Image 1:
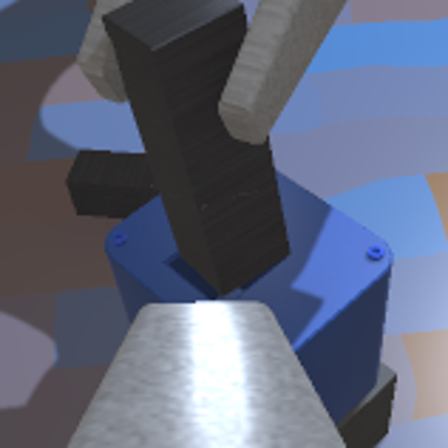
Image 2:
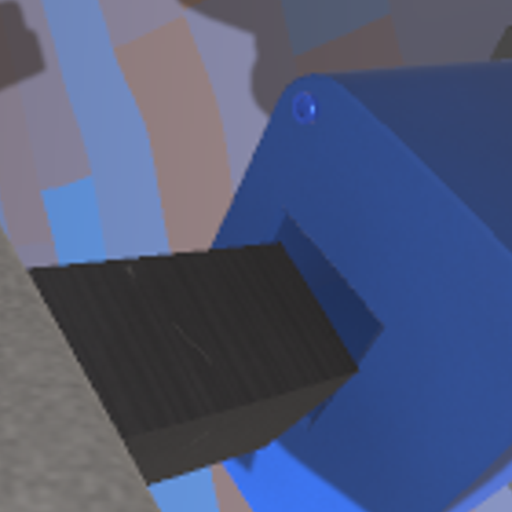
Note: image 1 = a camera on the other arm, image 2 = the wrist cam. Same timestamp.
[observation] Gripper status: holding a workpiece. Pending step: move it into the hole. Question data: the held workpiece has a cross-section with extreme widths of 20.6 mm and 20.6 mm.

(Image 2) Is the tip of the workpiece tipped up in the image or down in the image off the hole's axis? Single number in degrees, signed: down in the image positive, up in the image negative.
4
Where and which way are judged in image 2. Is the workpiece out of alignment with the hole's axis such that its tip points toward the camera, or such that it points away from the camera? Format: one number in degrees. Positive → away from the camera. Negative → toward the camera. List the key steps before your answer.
If it were straight, the workpiece would be seen about 49° from end-on
It's seen about 41° from end-on
Its back end leans 49 - 41 = 8° toward the camera, so its tip points away from the camera
So: 8
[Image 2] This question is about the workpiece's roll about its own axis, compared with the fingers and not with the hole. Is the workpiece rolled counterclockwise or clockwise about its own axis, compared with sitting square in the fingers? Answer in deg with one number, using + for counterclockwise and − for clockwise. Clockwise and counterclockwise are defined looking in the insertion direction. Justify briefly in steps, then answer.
Across its tip, its midline runs from [241, 287] to [312, 410]
Square in the fingers, that would run from [226, 312] to [330, 385]
So it's rolled about 27° clockwise
So: -27
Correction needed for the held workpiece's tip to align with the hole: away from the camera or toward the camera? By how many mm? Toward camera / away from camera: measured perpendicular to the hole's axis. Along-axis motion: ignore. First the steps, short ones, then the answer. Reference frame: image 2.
Image 2: tip at [276, 347], hole at [295, 321]
Image 1: tip at [234, 255], hole at [223, 260]
Let g be the gap along the axis, d the offset away from image 2's camera, and s the offset downward in image 2
s ≈ 2.5 mm
In image 2 it looks 3.6 mm out along the axis: 0.73 g + 0.68 d - 0.01 s = 3.6
In image 1 it looks 0.7 mm out along the axis: 0.65 g - 0.75 d + 0.11 s = 0.7
Solving: g = 3.0 mm, d = 2.1 mm
So: toward, 2.1 mm
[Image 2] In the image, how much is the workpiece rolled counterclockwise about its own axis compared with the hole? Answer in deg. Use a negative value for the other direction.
-8
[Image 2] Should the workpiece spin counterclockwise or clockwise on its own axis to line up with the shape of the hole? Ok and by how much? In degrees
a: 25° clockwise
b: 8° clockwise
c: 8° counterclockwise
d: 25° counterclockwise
c
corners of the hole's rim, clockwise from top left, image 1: [167, 262], [225, 218], [281, 258], [221, 306]
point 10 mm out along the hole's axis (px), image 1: [220, 234]
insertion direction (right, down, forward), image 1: [0.08, 0.59, 0.81]
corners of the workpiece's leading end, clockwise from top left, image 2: [282, 241], [361, 369], [267, 446], [202, 327]
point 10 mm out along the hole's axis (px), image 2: [243, 338]
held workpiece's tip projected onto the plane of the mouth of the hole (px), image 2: [291, 341]
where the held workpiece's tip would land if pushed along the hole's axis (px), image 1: [235, 263]
